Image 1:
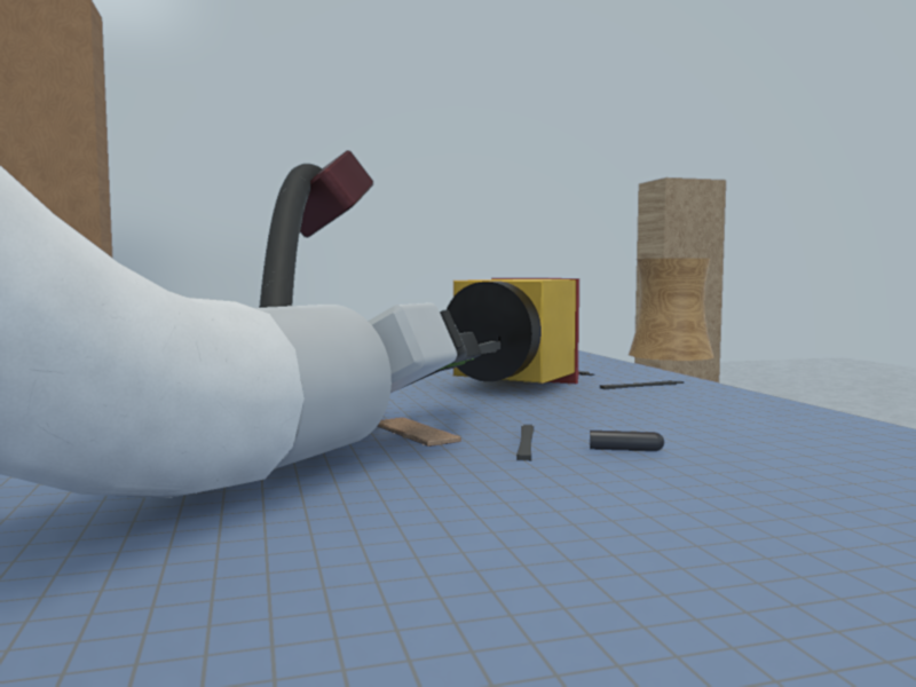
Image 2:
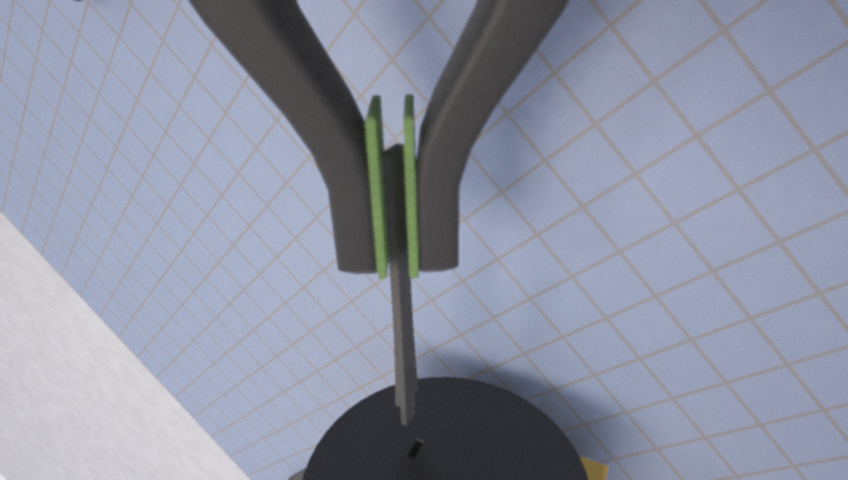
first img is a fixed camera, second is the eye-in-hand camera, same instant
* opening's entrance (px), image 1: (499, 340)
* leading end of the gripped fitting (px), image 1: (499, 345)
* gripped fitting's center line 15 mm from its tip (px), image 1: (489, 347)
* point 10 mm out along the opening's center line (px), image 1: (492, 341)
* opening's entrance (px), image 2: (415, 448)
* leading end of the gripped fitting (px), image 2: (408, 418)
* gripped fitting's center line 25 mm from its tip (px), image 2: (404, 340)
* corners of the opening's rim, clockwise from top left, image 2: (416, 439), (423, 442), (414, 457), (407, 454)
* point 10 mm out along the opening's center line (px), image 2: (413, 419)
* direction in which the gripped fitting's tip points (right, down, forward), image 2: [0.02, 0.87, 0.50]
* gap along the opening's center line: 6.1 mm
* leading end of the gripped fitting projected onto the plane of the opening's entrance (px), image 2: (409, 435)
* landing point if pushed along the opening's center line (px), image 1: (503, 344)

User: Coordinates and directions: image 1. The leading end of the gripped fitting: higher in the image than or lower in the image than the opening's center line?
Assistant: lower

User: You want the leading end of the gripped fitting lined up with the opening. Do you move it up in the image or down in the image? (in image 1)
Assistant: up

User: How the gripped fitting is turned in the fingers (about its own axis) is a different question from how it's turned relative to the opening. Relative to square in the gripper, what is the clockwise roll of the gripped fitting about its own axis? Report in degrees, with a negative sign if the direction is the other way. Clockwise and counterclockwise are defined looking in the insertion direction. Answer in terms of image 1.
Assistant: 27

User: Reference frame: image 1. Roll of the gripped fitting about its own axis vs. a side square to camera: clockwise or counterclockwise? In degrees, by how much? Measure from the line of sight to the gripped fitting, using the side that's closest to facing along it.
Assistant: Hard to tell from this view: probably between 23° clockwise and 20° counterclockwise. A closer look or another angle would help.

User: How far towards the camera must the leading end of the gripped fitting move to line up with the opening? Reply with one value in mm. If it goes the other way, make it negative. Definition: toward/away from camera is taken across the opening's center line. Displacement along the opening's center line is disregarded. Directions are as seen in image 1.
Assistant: -2.4

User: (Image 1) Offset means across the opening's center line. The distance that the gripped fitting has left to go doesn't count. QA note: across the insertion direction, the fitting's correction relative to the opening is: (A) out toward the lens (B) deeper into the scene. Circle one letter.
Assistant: B

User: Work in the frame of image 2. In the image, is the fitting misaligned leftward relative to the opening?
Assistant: Yes

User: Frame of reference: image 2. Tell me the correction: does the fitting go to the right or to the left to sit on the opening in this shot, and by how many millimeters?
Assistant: To the right, 1.3 millimeters
